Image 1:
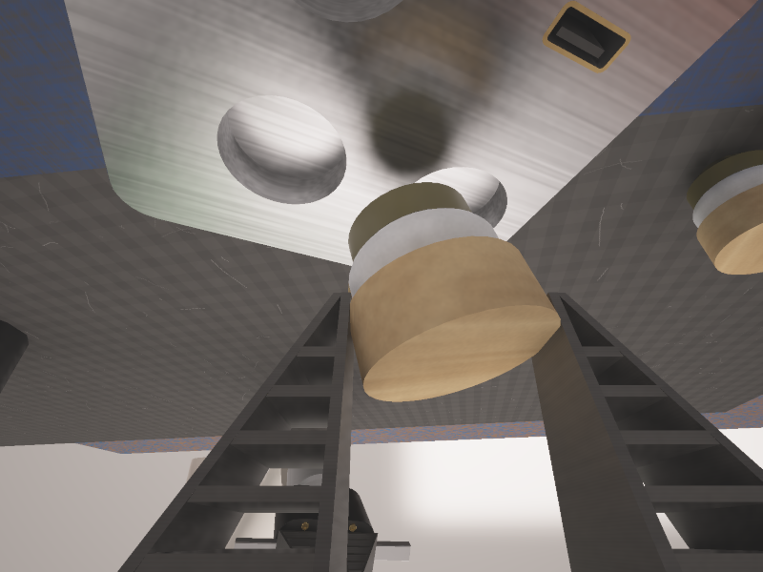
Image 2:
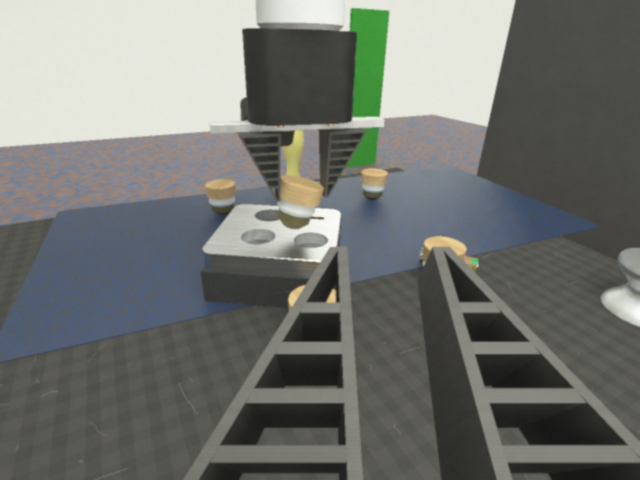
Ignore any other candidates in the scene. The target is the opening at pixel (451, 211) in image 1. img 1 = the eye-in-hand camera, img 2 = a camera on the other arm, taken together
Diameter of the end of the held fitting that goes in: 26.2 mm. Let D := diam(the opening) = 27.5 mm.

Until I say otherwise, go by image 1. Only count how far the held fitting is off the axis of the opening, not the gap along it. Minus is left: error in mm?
-11.8 mm
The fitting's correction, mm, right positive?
11.8 mm
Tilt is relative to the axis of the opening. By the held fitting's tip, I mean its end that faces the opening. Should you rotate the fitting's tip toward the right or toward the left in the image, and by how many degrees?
Toward the right, 14.3°
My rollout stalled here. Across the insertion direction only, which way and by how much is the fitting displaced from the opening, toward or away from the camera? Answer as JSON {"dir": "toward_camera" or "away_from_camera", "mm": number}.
{"dir": "toward_camera", "mm": 11.3}
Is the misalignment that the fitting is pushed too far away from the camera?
No
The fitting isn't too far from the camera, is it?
No, it isn't.
